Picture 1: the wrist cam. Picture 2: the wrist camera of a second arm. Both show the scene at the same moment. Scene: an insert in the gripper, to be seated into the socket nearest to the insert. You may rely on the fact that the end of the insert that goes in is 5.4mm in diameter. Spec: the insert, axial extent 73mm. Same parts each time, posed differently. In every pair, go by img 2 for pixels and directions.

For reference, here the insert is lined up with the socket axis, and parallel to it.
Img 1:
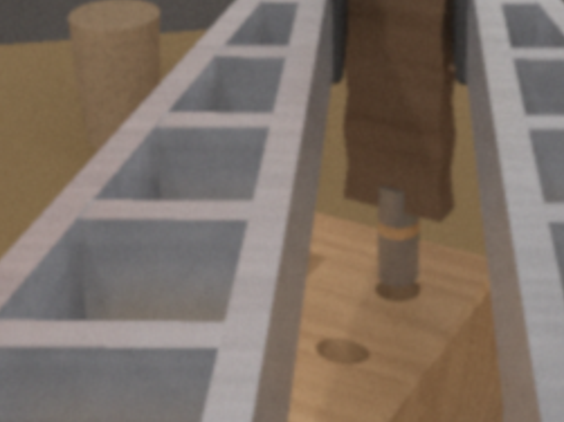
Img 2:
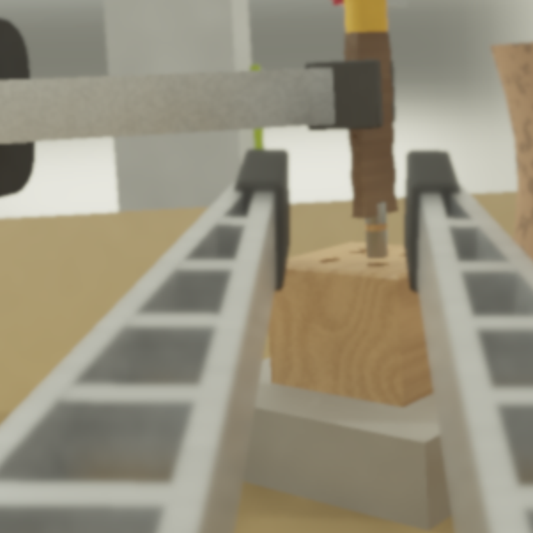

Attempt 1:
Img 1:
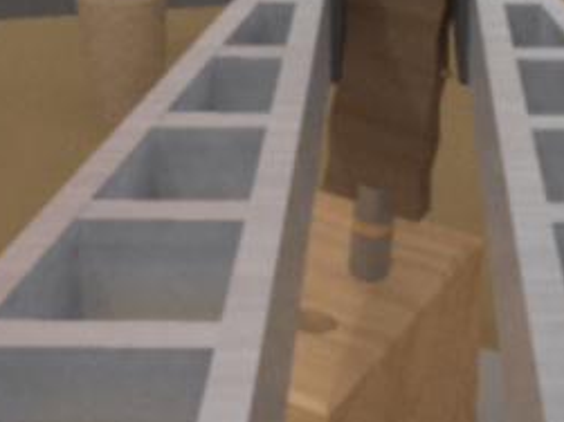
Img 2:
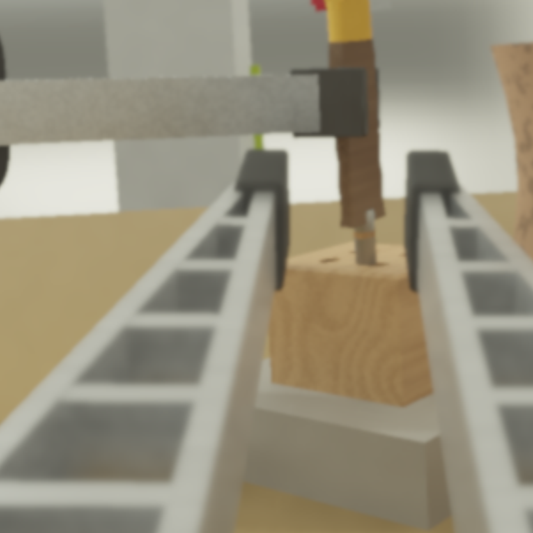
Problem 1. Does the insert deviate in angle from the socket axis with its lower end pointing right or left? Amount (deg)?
right, 1°

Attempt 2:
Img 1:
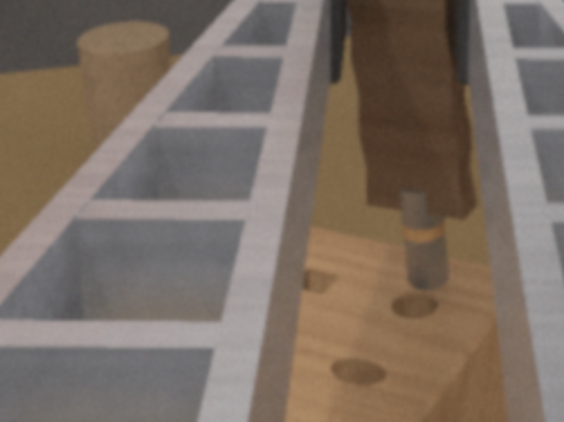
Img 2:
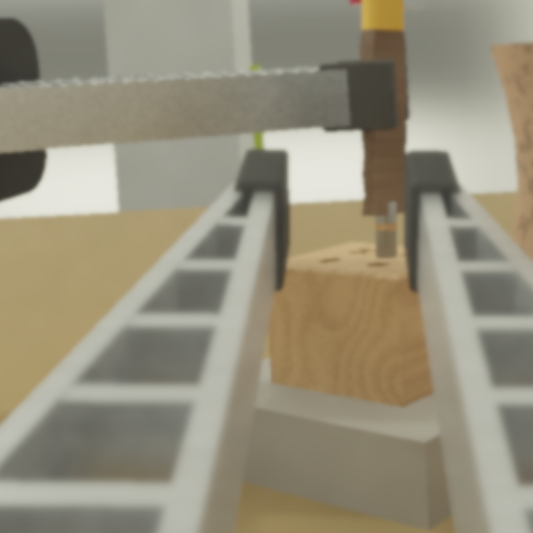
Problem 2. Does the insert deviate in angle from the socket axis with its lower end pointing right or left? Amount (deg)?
left, 2°

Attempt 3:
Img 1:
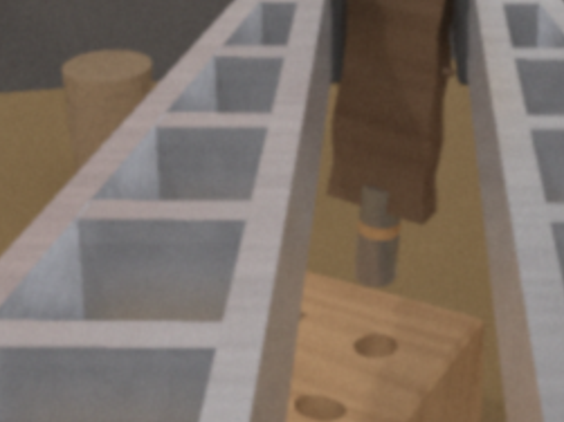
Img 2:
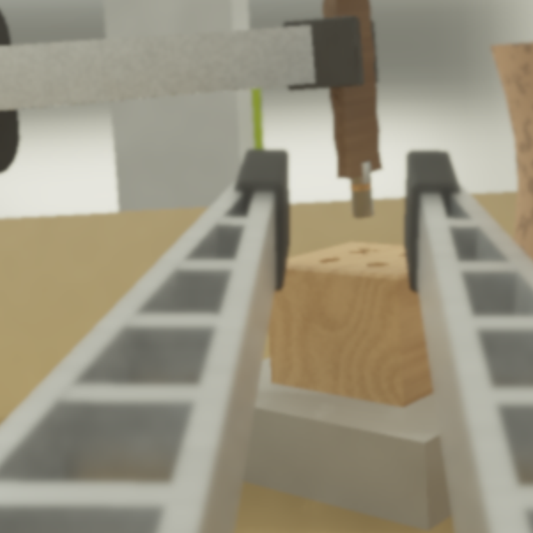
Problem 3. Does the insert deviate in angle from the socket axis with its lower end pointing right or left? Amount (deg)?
right, 2°
